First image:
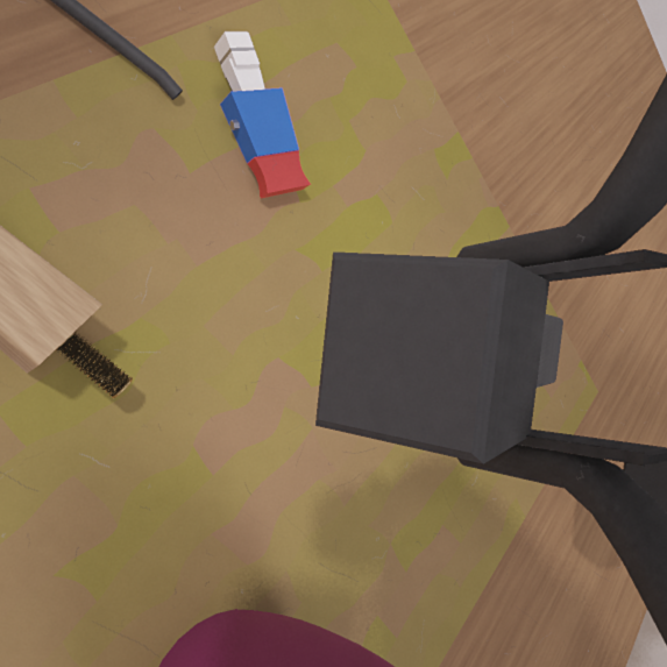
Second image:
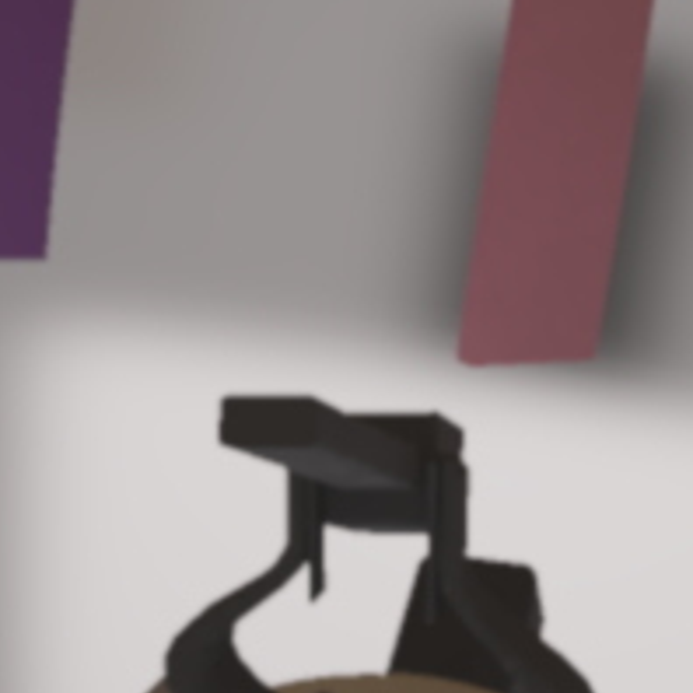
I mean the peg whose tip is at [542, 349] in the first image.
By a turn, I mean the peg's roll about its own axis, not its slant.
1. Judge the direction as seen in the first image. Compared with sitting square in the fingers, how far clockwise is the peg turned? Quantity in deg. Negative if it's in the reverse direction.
7
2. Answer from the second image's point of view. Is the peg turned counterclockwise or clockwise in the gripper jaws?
counterclockwise
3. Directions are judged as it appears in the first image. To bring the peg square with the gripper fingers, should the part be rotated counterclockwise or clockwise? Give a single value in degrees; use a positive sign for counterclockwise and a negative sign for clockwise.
7
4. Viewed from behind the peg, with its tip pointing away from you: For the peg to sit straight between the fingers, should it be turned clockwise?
no
